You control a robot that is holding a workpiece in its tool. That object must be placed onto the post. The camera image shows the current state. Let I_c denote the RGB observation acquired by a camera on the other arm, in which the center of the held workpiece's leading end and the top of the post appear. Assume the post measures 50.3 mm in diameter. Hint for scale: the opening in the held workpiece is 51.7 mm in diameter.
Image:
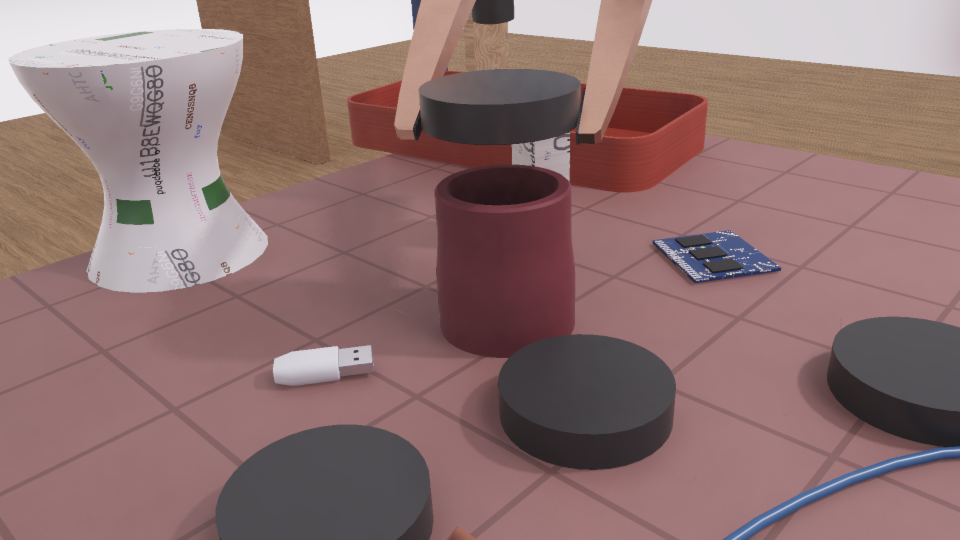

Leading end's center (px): (500, 122)
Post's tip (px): (502, 185)
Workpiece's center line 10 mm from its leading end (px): (499, 94)
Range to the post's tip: 28.1 cm
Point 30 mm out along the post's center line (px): (499, 103)
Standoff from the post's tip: 23 mm
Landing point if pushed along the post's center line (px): (502, 185)

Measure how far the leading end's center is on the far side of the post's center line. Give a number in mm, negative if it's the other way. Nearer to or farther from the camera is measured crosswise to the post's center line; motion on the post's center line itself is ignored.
0
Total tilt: 0 degrees
